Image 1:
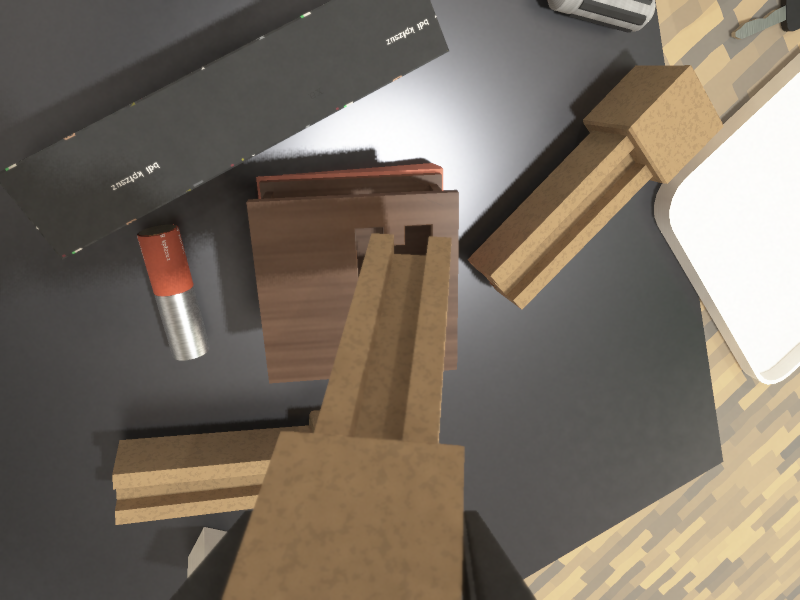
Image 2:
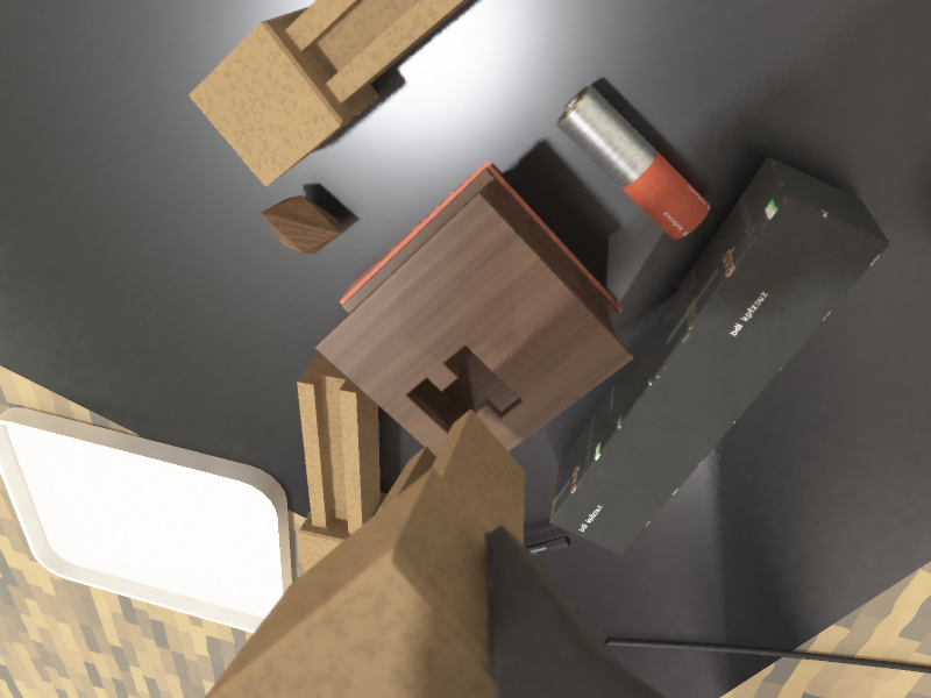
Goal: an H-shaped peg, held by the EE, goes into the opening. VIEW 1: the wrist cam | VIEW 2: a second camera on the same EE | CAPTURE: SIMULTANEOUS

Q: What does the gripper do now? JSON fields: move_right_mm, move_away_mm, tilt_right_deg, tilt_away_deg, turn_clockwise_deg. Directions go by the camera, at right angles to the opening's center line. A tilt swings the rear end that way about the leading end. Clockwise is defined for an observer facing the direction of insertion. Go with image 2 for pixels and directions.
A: {"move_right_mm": -3.7, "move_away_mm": -6.0, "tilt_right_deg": 3, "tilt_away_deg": 18, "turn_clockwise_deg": -2}
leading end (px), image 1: [410, 269]
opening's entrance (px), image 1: [395, 263]
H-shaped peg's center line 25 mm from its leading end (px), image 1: [402, 321]
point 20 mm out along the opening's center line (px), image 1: [401, 283]
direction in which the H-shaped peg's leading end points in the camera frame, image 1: [0.10, -0.59, 0.80]
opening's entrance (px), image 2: [464, 398]
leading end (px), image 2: [466, 465]
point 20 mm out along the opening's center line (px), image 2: [458, 433]
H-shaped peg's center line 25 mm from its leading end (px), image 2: [457, 494]
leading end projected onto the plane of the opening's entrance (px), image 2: [473, 417]
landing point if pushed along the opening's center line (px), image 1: [401, 244]
